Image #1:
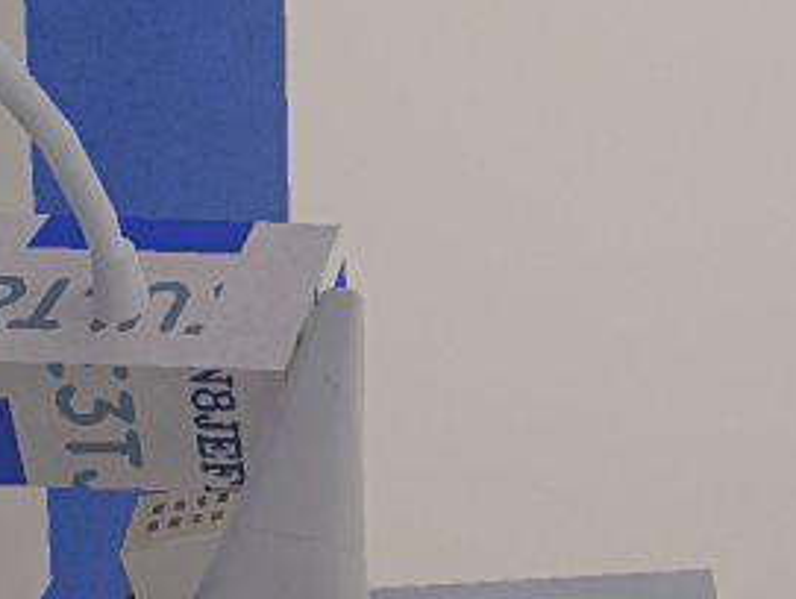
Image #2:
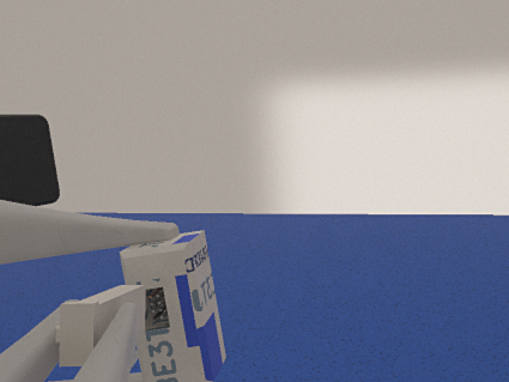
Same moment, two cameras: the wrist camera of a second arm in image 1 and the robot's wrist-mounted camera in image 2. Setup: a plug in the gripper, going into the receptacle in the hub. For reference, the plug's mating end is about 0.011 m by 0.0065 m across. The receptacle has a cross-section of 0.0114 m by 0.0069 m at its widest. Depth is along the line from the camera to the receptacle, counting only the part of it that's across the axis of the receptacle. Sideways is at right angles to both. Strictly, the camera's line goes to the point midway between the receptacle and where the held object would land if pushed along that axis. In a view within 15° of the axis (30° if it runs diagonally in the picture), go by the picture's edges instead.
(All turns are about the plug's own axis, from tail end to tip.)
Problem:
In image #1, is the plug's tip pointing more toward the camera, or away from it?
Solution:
toward
